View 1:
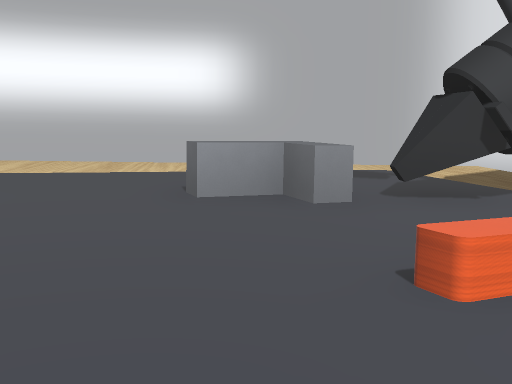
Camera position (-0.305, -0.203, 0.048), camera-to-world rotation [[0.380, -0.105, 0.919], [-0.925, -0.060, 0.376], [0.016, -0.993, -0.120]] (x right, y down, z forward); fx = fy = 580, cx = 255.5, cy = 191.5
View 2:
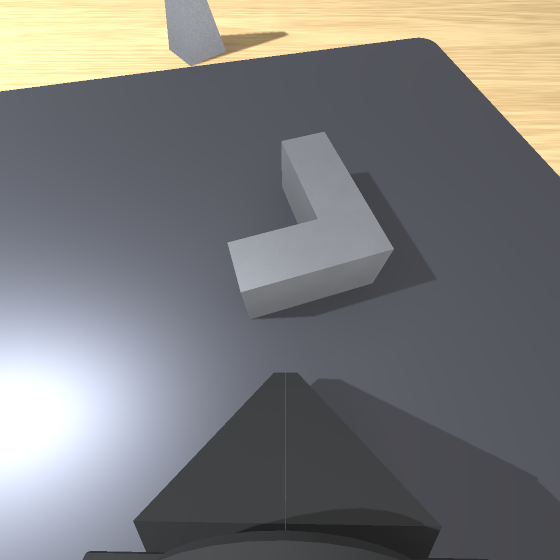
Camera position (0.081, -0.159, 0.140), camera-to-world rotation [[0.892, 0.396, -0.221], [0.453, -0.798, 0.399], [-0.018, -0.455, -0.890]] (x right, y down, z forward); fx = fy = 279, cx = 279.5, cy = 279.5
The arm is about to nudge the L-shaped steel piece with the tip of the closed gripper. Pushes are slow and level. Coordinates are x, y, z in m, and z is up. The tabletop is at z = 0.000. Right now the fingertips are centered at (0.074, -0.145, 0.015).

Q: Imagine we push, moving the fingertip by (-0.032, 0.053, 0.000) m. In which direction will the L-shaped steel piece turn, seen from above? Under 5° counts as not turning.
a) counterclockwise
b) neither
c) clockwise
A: c
